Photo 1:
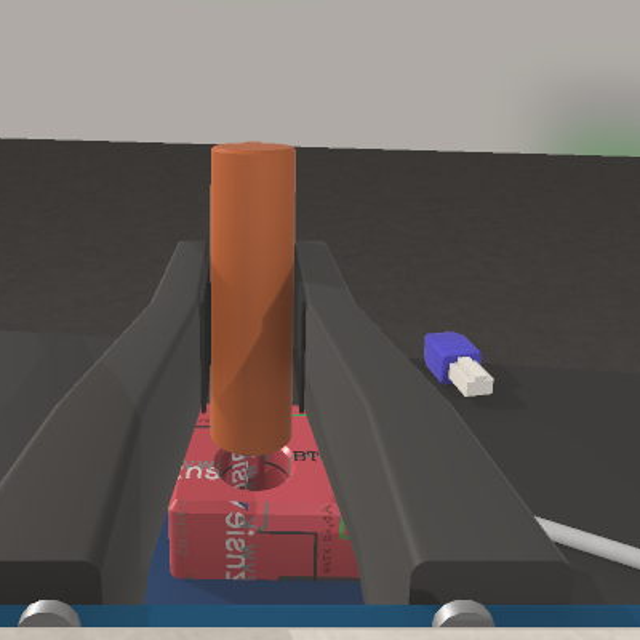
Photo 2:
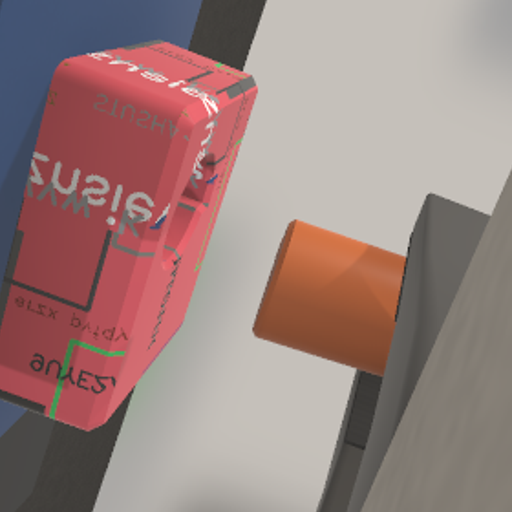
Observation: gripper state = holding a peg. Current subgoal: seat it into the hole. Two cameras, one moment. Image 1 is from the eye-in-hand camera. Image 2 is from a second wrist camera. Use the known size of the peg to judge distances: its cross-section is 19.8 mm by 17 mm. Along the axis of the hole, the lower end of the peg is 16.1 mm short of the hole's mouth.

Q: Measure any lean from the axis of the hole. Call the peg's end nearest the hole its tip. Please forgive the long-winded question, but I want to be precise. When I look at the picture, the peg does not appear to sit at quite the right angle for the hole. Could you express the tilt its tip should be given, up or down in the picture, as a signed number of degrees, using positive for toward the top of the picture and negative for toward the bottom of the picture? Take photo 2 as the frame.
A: +2°

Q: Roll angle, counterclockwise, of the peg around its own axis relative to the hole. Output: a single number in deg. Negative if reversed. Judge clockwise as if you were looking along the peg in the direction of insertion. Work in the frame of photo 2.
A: 1

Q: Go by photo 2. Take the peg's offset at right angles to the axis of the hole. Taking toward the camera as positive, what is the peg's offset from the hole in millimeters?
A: 12 mm

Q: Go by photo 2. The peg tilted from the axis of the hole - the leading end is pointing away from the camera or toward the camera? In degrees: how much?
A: toward, 6°

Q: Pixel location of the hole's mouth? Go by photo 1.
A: [254, 462]

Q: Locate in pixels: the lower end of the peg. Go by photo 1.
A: [251, 436]

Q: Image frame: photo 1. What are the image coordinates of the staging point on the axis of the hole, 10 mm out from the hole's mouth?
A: [254, 424]

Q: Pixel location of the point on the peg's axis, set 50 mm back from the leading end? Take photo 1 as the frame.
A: [253, 201]

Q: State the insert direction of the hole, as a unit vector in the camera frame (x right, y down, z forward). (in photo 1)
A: [0.00, 0.97, 0.23]

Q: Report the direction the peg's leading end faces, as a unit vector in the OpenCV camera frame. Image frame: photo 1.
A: [-0.01, 0.99, 0.12]

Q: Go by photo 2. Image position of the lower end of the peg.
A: [270, 276]

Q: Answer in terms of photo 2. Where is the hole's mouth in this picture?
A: [189, 211]

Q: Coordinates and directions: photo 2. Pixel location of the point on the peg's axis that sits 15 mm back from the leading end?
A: [372, 309]

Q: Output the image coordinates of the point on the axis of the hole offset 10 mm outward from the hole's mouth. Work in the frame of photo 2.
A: [251, 234]

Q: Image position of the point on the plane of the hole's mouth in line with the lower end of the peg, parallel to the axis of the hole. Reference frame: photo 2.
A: [160, 234]

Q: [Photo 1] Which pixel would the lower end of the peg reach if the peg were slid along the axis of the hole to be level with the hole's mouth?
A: [251, 502]

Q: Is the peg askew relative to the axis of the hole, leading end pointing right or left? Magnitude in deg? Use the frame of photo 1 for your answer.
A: 0°

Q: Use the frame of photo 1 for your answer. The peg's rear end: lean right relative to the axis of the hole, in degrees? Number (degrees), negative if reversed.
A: 0

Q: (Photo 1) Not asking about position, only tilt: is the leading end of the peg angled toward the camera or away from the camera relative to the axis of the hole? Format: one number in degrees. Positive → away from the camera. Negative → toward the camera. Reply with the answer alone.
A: -7

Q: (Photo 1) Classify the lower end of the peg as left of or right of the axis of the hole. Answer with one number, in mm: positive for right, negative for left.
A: -1

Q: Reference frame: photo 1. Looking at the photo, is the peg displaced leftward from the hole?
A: Yes
